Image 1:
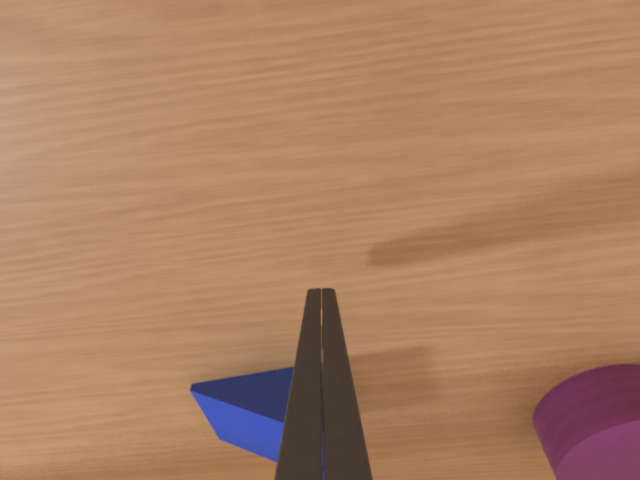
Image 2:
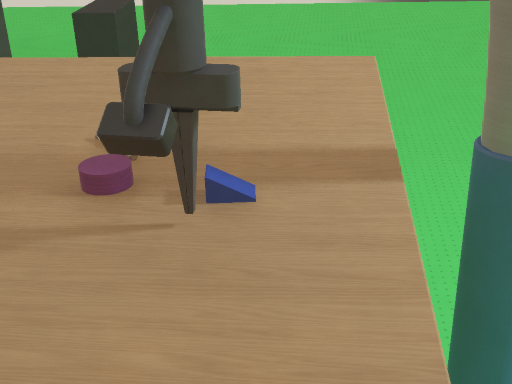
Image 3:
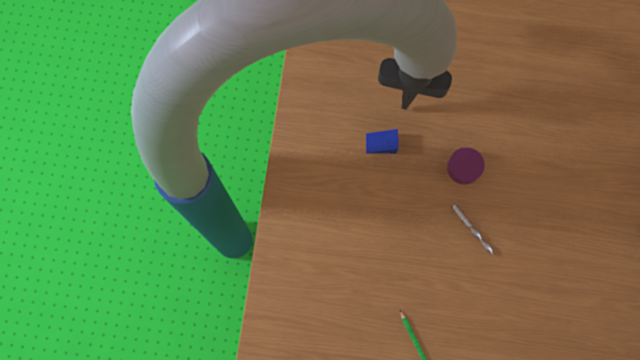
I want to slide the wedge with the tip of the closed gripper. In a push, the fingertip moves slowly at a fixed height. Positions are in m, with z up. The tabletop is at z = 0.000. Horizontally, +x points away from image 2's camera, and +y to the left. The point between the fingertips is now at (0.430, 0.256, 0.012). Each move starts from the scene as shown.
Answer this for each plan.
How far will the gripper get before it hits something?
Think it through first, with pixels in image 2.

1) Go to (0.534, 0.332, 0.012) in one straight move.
Path of the gripper's tip: (190, 212) to (126, 168)
Height above the table: 0.012 m to 0.012 m
After 0.108 m, a finger hits the cylinder at (129, 165).
Answer: About 0.108 m

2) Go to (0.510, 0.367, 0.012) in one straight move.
Path of the gripper's tip: (190, 212) to (87, 178)
Height above the table: 0.012 m to 0.012 m
After 0.104 m, a finger hits the cylinder at (106, 174).
Answer: About 0.104 m
